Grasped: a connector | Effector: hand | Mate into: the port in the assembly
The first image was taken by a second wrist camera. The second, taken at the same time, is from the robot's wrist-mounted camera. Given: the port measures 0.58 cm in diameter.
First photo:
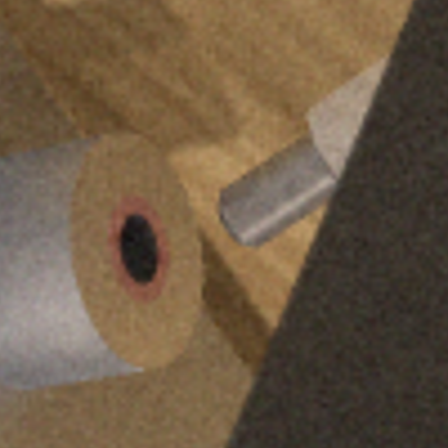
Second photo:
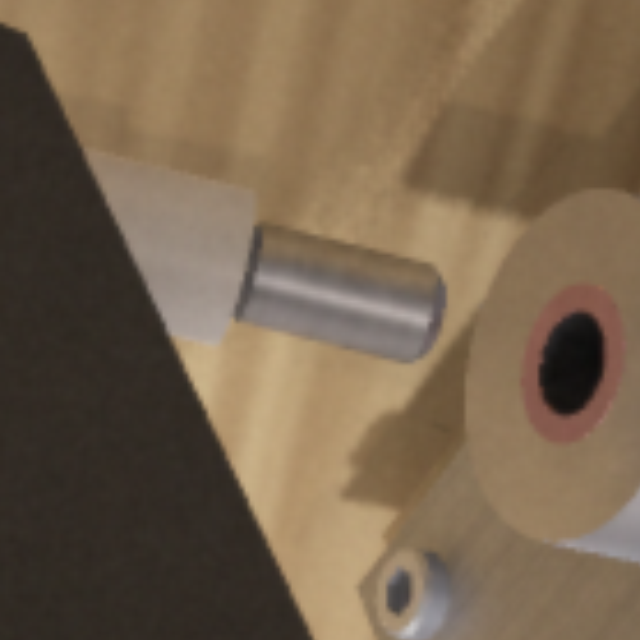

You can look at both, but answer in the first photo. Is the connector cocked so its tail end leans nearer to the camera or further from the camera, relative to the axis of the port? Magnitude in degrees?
4.8° further
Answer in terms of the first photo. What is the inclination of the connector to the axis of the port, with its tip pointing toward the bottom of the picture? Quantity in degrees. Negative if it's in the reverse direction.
20.9
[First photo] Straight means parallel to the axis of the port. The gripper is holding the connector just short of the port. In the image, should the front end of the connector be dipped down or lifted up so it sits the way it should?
up
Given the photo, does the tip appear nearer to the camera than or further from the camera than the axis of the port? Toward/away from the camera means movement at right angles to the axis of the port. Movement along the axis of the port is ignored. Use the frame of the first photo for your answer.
further
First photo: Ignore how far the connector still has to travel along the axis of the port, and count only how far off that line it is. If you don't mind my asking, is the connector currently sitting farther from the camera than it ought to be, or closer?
farther
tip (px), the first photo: (233, 223)
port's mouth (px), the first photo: (139, 249)
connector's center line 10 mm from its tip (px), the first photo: (331, 158)
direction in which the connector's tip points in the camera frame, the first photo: [-0.80, 0.55, 0.24]
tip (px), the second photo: (435, 318)
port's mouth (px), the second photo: (572, 363)
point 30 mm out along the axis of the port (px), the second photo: (85, 246)
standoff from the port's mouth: 9 mm
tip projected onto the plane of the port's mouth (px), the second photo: (567, 350)
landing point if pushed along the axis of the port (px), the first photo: (142, 241)
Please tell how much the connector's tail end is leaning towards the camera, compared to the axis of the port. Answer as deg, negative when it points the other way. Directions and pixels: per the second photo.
-21.5
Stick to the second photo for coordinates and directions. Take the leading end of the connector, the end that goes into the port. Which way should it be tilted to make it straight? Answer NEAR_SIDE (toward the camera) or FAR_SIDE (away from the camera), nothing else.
FAR_SIDE
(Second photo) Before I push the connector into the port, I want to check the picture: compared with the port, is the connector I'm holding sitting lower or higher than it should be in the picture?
higher
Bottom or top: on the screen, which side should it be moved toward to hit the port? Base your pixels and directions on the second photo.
bottom
